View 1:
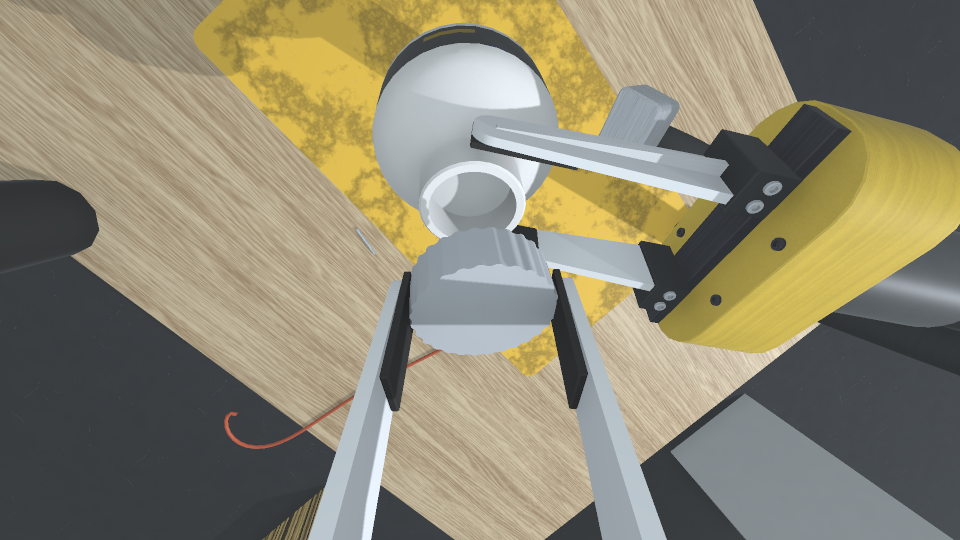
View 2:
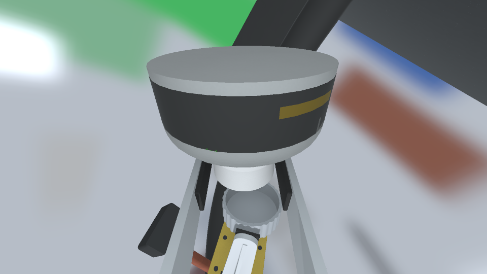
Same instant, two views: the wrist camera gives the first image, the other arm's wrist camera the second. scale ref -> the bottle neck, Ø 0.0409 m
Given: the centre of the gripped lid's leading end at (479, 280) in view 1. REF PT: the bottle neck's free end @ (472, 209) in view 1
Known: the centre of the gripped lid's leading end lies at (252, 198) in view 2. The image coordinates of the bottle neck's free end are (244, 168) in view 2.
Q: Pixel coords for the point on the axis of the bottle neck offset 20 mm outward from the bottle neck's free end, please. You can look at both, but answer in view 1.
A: (476, 246)
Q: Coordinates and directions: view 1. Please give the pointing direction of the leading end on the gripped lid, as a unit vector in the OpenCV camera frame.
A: [-0.12, -0.72, 0.68]
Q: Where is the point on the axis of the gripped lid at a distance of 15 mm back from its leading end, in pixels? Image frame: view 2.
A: (251, 211)
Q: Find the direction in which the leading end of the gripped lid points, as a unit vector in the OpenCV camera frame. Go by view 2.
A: [0.04, -0.86, -0.51]
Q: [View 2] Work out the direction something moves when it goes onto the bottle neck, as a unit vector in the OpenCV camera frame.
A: [-0.01, -0.84, -0.54]
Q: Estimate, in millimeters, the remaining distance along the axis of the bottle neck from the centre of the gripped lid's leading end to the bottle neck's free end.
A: 30 mm
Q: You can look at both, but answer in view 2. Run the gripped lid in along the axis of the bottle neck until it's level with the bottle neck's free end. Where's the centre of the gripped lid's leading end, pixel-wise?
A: (252, 170)
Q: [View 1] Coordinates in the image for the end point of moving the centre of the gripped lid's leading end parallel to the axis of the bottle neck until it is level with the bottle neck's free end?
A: (474, 222)
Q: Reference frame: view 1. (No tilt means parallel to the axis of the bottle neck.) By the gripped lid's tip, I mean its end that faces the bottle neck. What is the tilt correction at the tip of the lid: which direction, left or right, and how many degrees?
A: Right, 3°
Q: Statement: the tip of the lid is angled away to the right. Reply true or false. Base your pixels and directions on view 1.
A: false
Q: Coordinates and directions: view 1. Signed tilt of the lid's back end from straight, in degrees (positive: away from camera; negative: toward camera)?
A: -2°
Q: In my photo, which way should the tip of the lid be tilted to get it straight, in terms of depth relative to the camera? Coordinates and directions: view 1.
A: Toward the camera
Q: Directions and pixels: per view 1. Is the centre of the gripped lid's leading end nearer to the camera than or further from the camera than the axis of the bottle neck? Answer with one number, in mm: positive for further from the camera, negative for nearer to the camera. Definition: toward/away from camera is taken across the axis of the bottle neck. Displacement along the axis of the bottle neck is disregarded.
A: 6
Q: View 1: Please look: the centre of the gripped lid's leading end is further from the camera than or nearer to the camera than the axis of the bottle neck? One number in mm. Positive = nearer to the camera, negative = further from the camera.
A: -6
